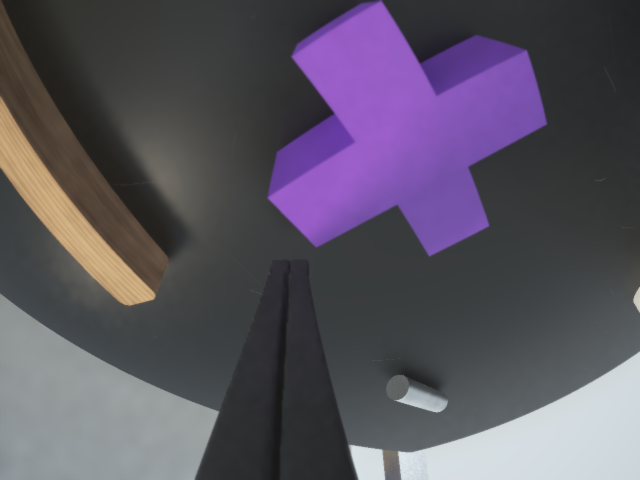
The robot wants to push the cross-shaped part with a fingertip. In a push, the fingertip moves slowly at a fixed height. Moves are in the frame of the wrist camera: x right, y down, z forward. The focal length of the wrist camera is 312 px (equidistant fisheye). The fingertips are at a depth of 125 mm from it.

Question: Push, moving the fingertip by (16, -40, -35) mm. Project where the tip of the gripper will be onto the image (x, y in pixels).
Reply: (334, 152)

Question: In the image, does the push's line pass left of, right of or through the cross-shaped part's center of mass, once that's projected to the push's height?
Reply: Left of it

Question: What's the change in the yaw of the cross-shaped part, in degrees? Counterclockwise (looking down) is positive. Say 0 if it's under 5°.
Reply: -31
